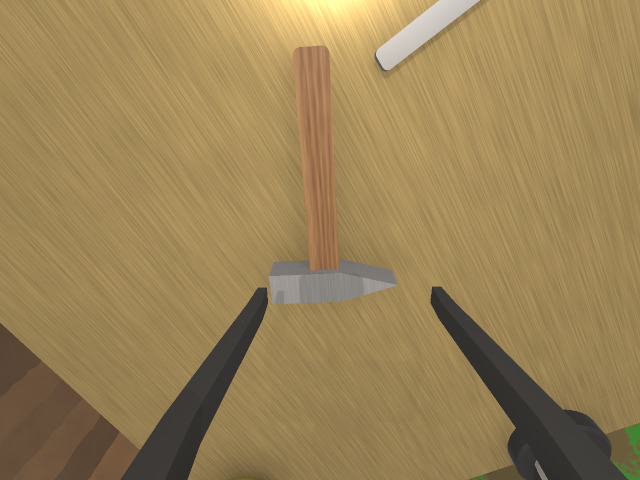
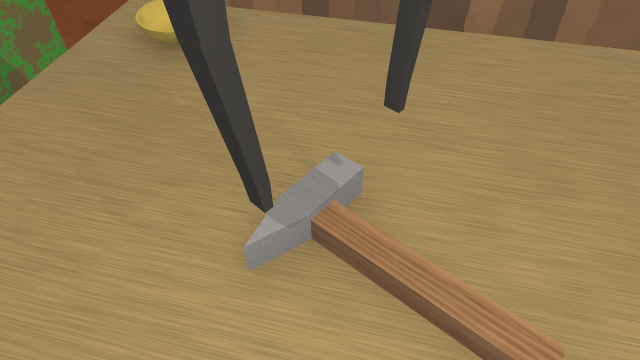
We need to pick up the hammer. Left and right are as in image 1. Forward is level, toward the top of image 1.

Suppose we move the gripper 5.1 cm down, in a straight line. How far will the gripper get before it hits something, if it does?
All the way

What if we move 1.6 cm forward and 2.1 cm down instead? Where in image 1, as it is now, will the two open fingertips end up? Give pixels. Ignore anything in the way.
[271, 252] and [424, 251]

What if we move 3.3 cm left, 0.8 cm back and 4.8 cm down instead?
[232, 268] and [360, 268]

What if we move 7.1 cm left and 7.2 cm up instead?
[26, 402] and [279, 403]

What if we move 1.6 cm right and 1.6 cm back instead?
[297, 320] and [456, 320]
